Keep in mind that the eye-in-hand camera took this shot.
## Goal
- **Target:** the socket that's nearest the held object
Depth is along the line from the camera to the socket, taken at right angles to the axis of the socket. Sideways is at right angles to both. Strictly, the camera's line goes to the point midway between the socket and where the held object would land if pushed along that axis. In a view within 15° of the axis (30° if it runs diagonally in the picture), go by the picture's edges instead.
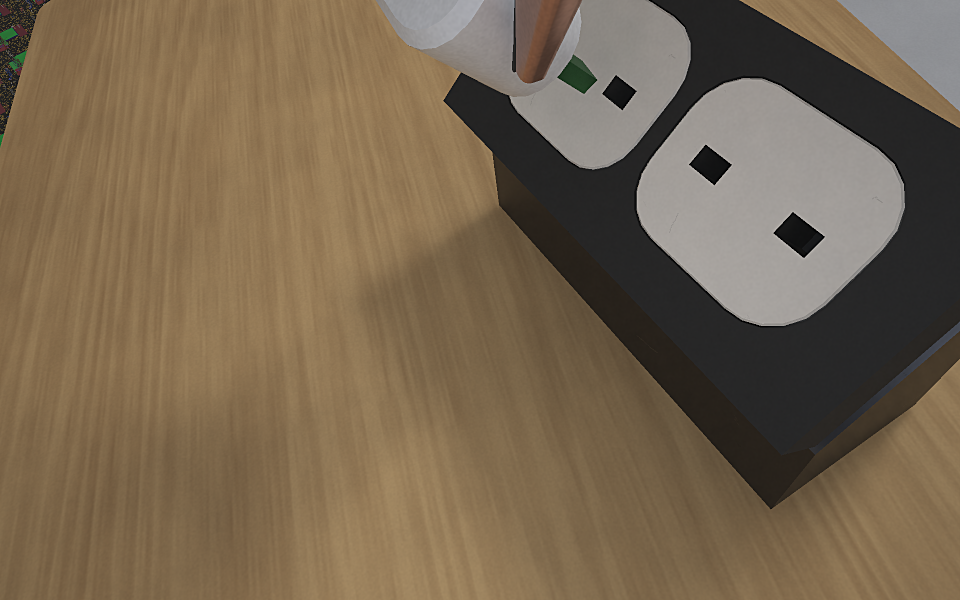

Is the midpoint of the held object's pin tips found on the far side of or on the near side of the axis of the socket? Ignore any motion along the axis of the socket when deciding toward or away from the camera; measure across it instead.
far side
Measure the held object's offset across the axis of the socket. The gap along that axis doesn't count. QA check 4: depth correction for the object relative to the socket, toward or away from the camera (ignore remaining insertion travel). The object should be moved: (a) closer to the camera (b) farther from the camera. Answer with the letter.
a
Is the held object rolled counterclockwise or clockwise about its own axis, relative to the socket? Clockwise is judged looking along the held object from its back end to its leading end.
clockwise
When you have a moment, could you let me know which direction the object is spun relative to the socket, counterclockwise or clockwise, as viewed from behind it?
Clockwise
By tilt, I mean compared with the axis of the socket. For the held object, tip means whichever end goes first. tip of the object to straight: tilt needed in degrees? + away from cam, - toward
-5°
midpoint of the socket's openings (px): x=588, y=68
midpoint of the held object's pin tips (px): x=558, y=45
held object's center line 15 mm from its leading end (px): x=521, y=19
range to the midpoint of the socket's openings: 15.8 cm
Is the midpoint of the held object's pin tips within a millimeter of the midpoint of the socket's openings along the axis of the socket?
no
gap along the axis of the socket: 6.3 mm
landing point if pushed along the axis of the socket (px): x=574, y=55
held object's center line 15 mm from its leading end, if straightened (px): x=517, y=16
